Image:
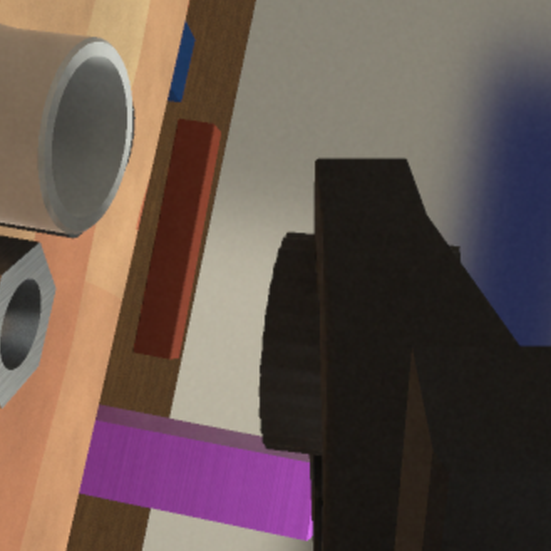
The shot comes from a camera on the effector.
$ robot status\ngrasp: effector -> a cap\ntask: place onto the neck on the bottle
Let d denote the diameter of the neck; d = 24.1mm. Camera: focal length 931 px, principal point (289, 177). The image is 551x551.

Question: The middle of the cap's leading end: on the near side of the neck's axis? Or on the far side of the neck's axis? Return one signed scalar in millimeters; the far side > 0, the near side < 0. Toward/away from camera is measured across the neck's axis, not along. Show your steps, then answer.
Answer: Leading end at (280, 338), neck at (92, 136)
Gap along the axis ≈ 22.5 mm
Pushed straight on, it lands at (126, 309)
Its miss has a component of 64.0 px to the far side
Scale that way ≈ 3.15 px/mm
Offset = 64.0 / 3.15 = 20.3 mm
Answer: 20.3
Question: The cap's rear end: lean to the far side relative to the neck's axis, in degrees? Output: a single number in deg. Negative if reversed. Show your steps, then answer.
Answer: If it were straight, the cap would be seen about 77° from end-on
It's seen about 82° from end-on
Its rear end leans 82 - 77 = 5° to the far side, so its leading end points to the near side
Answer: 5
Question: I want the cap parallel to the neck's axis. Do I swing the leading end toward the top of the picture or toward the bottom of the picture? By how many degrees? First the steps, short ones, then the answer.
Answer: Leading end at (280, 338)
10 mm back along its center line: (353, 346)
If it were straight, that would be at (352, 352)
The difference has a component of 5.6 px toward the top of the picture
At about 7.61 px/mm, that's 5.6 / 7.61 = 0.7 mm
Its rear end leans asin(0.7 / 10) = 4° that way, so its leading end points toward the bottom of the picture
Answer: 4° up
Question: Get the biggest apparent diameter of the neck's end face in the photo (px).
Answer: 190
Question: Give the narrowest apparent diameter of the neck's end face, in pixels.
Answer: 86
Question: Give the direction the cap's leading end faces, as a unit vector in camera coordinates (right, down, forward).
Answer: [-0.99, -0.07, 0.15]
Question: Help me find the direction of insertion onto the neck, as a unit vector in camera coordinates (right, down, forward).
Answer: [-0.96, -0.14, 0.24]
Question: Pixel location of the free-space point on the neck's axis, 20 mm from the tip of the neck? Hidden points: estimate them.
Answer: (248, 158)
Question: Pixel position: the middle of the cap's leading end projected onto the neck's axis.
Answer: (269, 161)
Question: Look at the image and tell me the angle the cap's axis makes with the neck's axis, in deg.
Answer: 6
